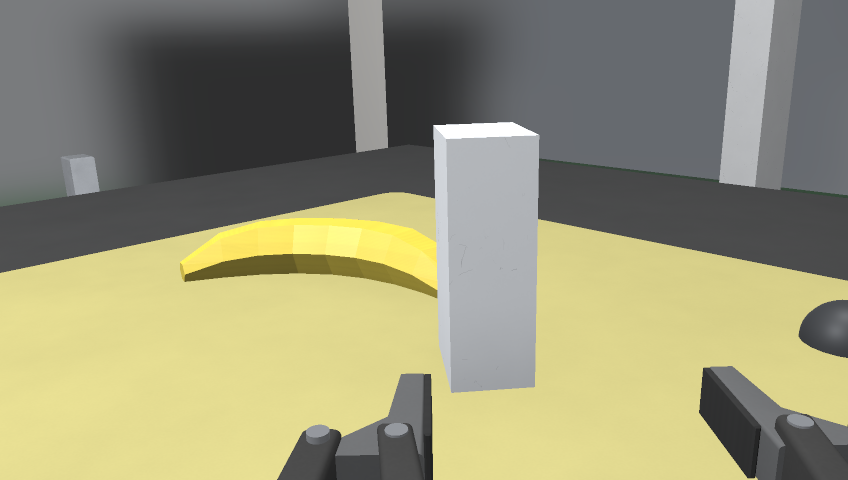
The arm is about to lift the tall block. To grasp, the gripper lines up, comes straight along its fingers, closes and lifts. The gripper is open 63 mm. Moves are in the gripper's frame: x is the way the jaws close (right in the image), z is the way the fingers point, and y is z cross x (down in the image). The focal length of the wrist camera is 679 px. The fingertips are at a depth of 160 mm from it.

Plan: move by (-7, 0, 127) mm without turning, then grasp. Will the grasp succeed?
Yes

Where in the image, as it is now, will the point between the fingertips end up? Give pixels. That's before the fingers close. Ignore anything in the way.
(488, 244)

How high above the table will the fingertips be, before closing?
49 mm

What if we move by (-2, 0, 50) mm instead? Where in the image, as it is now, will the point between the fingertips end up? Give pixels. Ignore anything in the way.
(527, 313)

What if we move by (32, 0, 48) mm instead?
(640, 312)

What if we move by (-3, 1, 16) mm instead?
(543, 366)

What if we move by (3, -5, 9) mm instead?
(572, 356)
